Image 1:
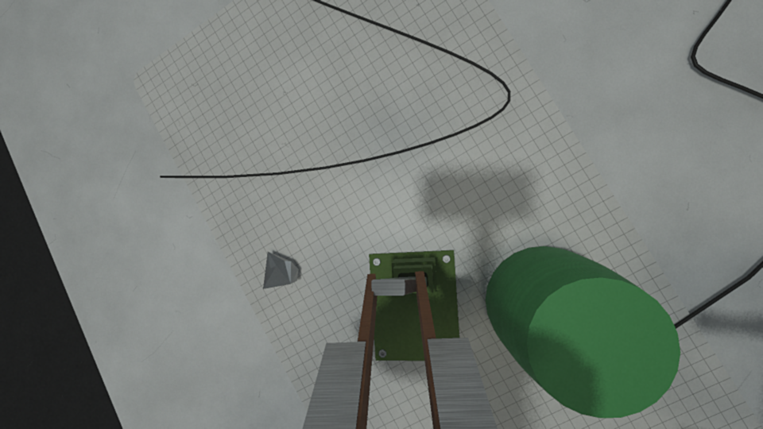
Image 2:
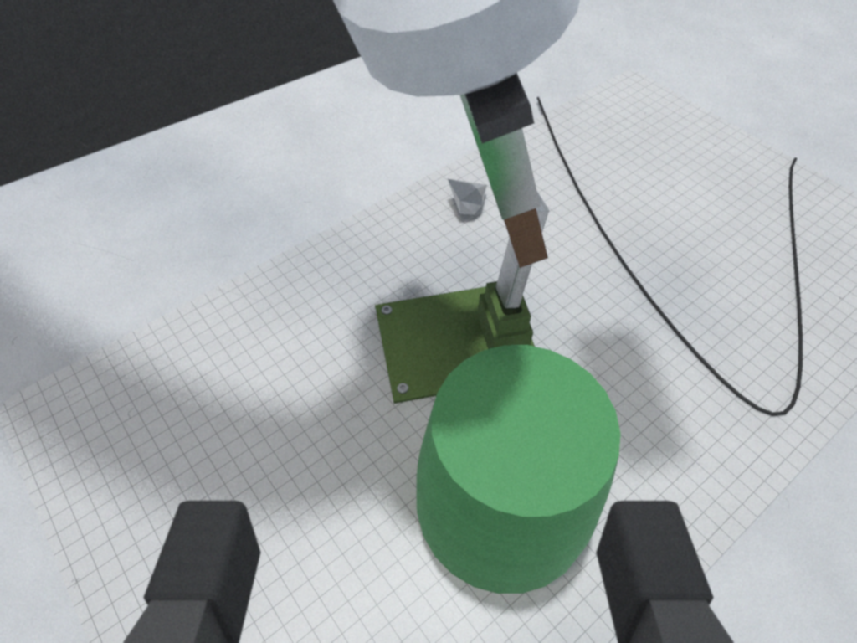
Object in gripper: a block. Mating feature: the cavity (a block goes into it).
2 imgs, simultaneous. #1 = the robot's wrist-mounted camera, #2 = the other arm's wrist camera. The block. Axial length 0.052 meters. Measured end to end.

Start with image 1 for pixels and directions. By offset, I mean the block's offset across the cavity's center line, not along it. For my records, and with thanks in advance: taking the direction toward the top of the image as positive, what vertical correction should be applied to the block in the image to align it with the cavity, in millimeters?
+1 mm

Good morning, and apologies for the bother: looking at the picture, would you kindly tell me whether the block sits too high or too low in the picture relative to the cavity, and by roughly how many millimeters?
Too low, by 1 mm

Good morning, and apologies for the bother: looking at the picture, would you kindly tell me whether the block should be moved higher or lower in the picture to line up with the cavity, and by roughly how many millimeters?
Higher, by 1 mm

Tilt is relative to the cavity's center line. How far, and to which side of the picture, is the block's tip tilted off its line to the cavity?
10° to the right

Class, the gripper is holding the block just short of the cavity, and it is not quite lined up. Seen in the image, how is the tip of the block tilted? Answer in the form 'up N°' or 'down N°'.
down 9°

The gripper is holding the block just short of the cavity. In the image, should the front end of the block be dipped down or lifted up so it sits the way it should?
up
